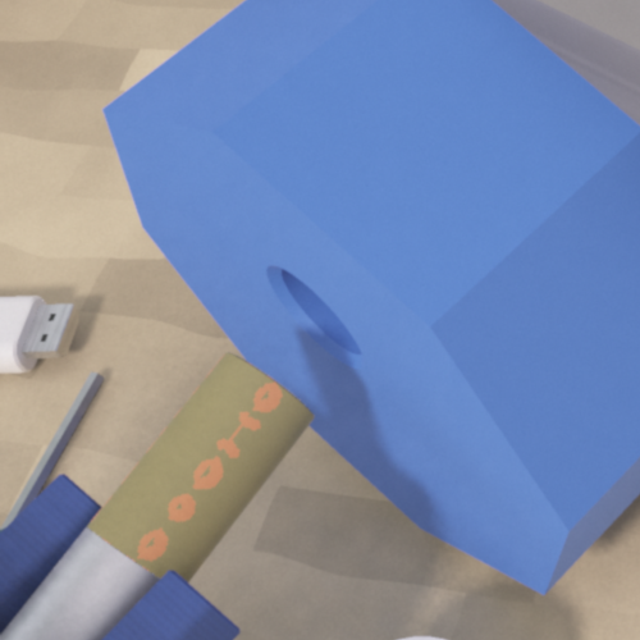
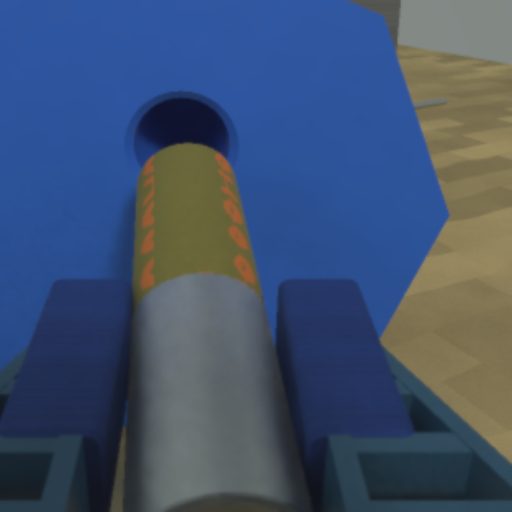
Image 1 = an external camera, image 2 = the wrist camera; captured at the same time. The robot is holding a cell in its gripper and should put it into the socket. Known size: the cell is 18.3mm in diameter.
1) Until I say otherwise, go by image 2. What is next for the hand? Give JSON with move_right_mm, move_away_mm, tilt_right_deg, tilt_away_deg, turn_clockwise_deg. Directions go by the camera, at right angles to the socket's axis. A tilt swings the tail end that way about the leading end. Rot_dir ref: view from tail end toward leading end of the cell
{"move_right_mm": -1.8, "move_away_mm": -3.4, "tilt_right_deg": -5, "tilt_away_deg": -10, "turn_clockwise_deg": 0}
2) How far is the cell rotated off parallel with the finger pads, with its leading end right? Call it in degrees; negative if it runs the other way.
-4
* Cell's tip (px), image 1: [271, 384]
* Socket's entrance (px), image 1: [315, 317]
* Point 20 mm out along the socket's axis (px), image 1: [226, 396]
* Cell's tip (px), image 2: [186, 186]
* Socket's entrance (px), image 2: [181, 147]
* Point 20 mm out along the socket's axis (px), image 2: [177, 182]
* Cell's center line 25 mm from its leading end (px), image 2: [194, 274]
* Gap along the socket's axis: 12.8 mm
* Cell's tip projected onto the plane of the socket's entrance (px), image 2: [188, 163]
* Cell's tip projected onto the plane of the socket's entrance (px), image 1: [326, 334]
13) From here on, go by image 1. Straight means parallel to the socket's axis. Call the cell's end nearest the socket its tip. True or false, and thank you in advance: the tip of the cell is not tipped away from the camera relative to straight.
True
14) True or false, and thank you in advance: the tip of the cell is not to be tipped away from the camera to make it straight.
False
